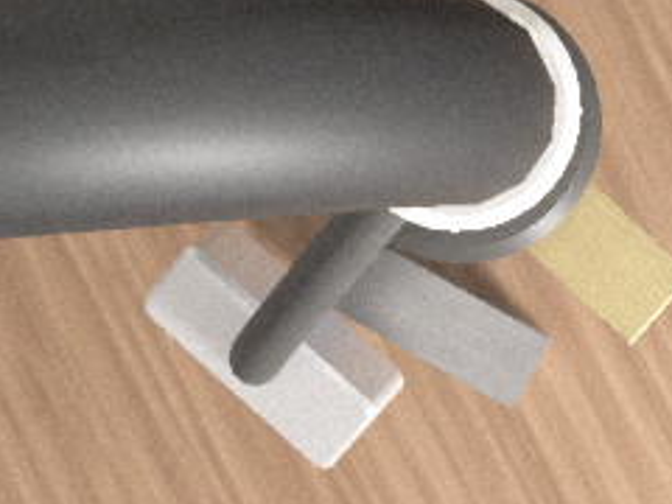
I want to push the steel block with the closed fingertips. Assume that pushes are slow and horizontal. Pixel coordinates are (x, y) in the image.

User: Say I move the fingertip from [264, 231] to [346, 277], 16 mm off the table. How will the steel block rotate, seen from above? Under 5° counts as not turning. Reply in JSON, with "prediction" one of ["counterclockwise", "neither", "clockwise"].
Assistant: {"prediction": "neither"}
